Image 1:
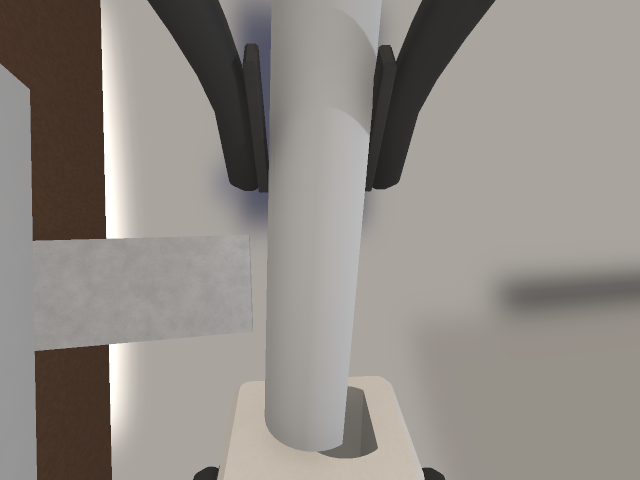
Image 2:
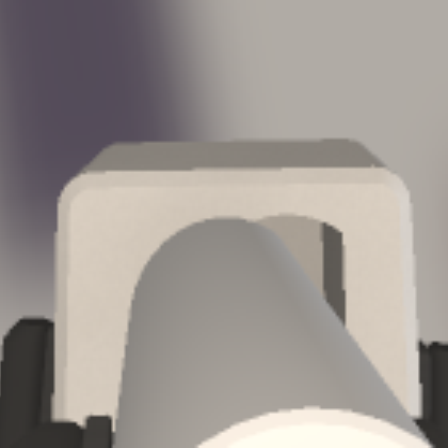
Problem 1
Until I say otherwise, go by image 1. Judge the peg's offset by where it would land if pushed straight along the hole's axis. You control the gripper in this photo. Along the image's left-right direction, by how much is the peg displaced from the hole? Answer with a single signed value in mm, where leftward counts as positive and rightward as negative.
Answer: +7.6 mm

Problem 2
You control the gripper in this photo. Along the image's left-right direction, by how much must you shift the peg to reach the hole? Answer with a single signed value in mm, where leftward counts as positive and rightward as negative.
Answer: -7.6 mm

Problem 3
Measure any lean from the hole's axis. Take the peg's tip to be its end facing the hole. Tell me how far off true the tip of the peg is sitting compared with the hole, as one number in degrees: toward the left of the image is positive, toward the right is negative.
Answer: 3°

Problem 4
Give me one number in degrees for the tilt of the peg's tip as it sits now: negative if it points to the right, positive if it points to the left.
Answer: +3°

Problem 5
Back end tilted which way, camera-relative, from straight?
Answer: Away from the camera.

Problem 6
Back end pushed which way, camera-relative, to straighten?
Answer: Toward the camera.
